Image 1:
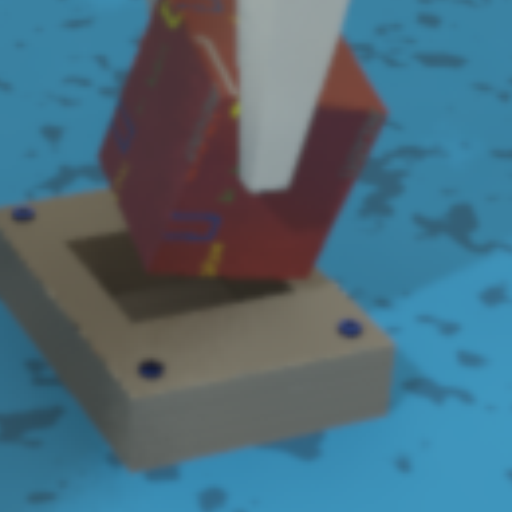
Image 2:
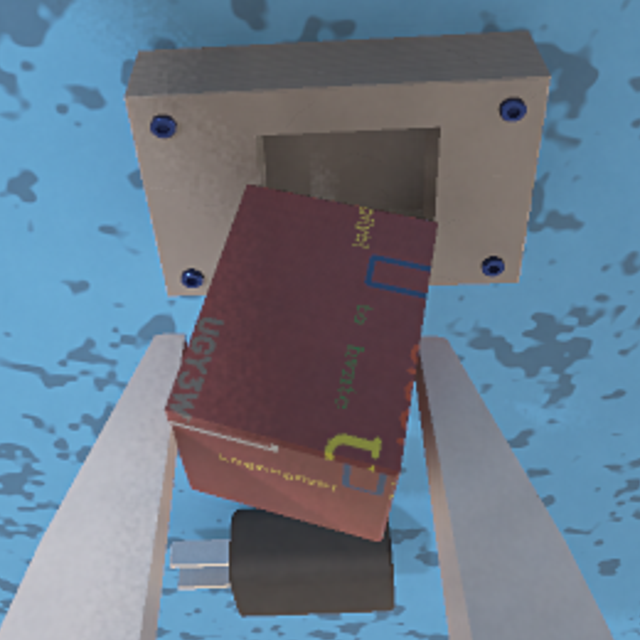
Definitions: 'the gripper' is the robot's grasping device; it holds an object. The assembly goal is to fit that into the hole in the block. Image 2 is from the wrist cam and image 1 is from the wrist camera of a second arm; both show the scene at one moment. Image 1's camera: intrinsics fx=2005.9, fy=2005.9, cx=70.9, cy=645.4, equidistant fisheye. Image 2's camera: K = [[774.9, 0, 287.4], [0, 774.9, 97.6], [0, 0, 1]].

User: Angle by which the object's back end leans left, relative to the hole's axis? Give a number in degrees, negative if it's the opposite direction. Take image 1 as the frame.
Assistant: -17
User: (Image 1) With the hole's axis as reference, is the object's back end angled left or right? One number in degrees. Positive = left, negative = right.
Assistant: -17
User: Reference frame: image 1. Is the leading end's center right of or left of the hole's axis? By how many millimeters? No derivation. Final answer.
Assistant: right, 3.4 mm
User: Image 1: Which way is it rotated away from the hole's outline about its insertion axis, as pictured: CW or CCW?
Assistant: CW
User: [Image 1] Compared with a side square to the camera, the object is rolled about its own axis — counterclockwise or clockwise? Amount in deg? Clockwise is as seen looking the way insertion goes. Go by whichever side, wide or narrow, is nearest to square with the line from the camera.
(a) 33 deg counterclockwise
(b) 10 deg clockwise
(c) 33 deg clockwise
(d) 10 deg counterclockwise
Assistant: a
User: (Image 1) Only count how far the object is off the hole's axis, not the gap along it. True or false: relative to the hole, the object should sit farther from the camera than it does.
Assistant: True
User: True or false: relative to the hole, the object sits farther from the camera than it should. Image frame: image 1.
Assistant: False
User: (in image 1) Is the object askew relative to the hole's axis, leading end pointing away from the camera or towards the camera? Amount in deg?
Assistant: away, 9 deg
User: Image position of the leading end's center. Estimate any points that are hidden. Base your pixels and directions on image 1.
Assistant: (200, 219)
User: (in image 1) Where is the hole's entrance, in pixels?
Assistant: (177, 265)
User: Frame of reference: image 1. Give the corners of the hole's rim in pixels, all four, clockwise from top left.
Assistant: (63, 241), (219, 213), (296, 292), (132, 324)
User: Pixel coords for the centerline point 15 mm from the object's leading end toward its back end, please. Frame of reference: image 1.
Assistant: (230, 150)
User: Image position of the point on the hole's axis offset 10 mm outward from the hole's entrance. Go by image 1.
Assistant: (180, 213)
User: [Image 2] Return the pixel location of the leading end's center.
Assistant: (338, 252)
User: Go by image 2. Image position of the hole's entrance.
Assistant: (349, 200)
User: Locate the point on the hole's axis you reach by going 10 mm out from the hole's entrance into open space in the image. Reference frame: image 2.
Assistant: (352, 242)
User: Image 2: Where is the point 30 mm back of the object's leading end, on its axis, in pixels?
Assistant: (292, 434)
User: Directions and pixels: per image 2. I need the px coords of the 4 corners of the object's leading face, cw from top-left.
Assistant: (251, 184), (434, 221), (414, 313), (259, 278)
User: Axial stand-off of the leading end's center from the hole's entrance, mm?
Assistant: 9.7 mm
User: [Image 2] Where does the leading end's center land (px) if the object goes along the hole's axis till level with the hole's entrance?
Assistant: (335, 212)
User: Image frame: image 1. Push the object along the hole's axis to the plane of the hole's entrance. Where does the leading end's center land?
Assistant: (197, 269)
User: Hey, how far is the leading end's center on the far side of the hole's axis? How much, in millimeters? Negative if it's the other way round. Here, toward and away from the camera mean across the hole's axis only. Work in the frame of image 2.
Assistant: 2.4
